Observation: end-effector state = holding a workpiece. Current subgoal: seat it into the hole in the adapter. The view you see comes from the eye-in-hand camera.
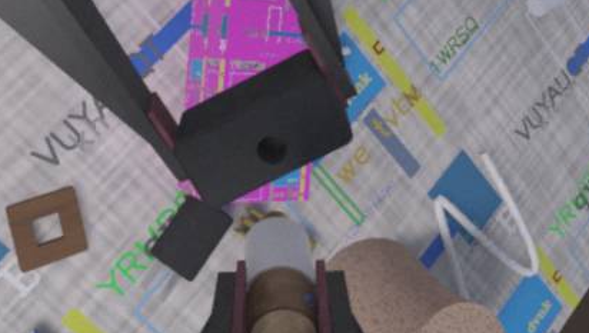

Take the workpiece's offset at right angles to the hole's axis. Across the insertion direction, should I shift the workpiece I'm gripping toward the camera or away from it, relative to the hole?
I should shift it toward the camera.
